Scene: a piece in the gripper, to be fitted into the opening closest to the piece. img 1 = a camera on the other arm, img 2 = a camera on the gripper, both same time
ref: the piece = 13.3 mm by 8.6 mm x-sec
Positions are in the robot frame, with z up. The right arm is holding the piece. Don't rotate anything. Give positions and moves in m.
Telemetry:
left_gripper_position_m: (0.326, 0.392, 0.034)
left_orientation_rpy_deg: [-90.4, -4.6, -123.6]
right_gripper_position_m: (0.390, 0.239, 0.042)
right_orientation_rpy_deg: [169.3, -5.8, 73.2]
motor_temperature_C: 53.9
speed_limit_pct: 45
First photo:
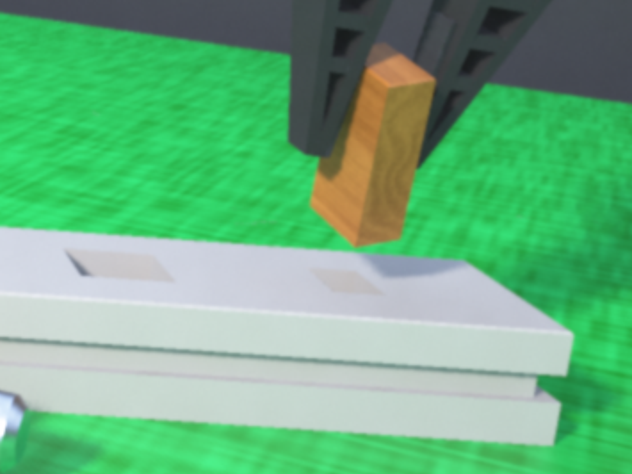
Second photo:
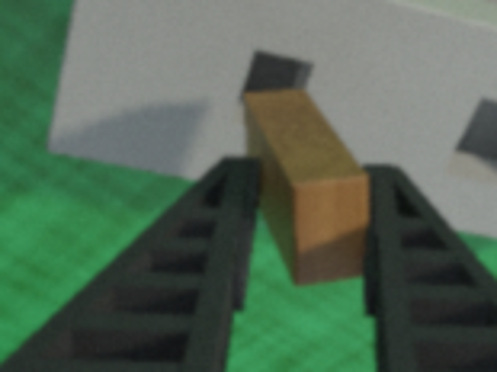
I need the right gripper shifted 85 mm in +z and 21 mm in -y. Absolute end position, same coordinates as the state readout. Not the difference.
(0.390, 0.218, 0.127)
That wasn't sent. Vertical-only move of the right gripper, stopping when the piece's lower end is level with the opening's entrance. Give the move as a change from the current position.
(0.000, 0.000, -0.010)
